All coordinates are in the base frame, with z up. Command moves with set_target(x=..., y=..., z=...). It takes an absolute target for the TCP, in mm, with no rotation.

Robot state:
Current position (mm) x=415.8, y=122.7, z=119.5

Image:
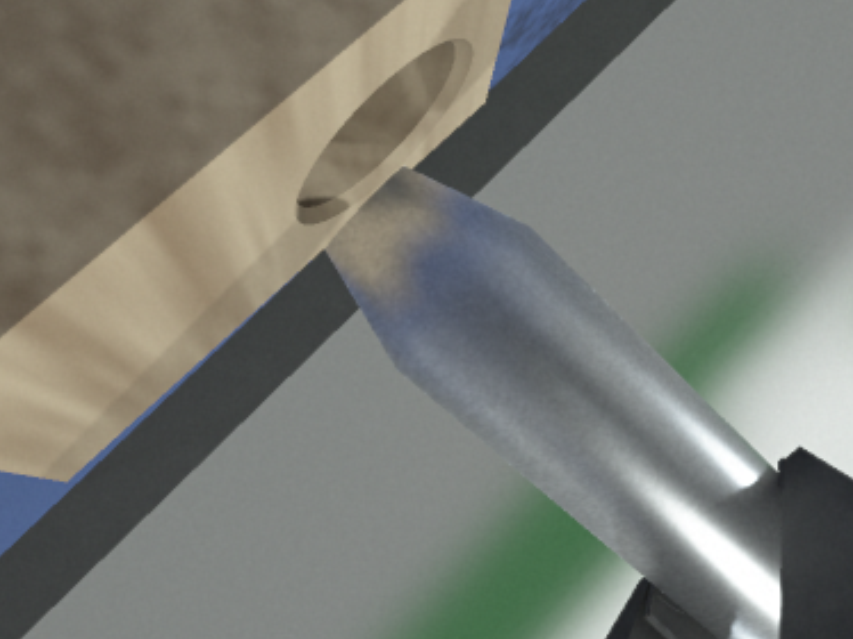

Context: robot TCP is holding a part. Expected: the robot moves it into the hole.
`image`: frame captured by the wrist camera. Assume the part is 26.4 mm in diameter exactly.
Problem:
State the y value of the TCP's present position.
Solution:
122.7 mm
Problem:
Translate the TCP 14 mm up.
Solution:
set_target(x=415.8, y=122.7, z=133.5)
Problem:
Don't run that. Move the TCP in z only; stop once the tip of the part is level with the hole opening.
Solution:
set_target(x=415.8, y=122.7, z=116.6)
